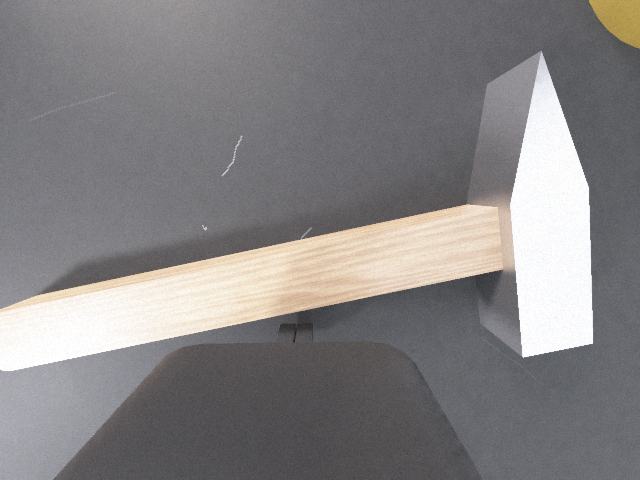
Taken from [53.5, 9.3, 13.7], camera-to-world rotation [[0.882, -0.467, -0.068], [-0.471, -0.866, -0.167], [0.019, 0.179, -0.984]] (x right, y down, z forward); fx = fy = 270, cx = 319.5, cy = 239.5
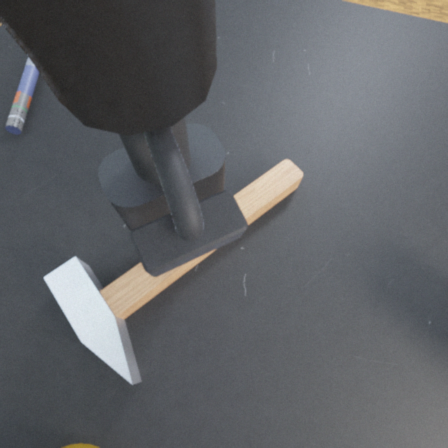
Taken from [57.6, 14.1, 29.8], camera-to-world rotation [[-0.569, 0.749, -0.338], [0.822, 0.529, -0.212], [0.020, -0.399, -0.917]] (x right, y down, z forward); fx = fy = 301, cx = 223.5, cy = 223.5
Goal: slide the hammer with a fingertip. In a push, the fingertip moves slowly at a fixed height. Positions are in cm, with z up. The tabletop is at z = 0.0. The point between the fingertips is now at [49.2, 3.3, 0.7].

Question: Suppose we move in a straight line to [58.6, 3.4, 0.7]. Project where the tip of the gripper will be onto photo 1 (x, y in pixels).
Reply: [461, 249]

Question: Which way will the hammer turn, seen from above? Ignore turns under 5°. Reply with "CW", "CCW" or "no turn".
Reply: CW
